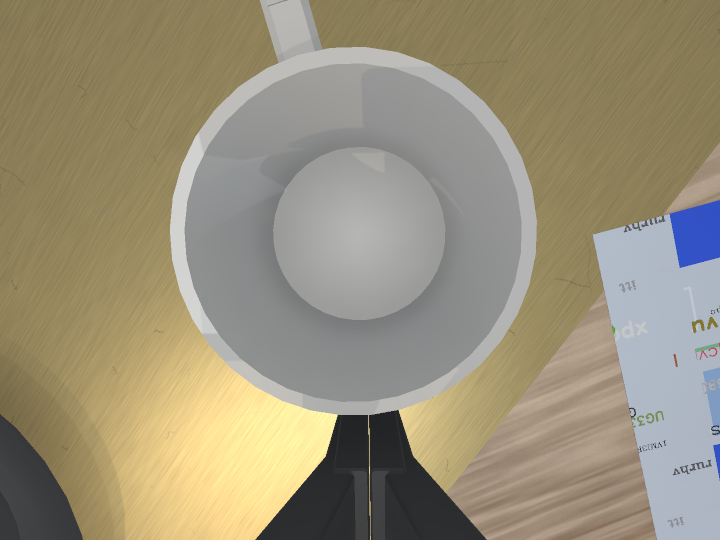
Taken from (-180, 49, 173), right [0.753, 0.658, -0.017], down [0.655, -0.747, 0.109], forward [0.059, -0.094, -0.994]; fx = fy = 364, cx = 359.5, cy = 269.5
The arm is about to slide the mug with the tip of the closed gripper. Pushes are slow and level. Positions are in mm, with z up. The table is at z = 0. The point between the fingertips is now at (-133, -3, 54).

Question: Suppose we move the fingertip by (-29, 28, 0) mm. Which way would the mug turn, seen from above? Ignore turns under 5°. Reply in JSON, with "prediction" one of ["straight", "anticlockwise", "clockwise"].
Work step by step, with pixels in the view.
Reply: The push goes from (369, 433) to (359, 320).
In the view, it goes mostly up.
The center of mass is at (352, 222).
The push's line passes through the center of mass.
Pushing up, through the center of mass, slides it with almost no turn.
Answer: {"prediction": "straight"}
